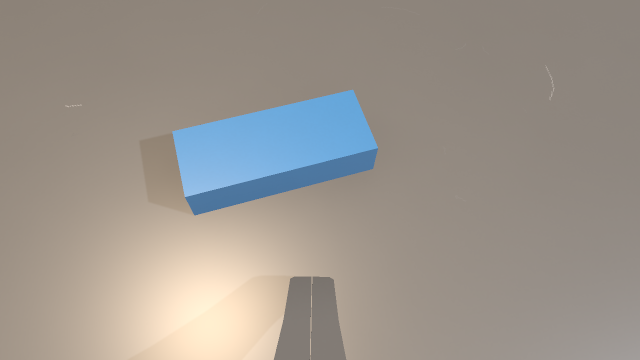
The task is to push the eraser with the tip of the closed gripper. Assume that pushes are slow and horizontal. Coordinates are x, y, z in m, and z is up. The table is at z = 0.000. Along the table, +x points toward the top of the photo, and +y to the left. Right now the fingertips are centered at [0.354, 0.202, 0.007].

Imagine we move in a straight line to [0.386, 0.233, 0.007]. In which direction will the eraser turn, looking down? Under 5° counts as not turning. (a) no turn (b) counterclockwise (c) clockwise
c
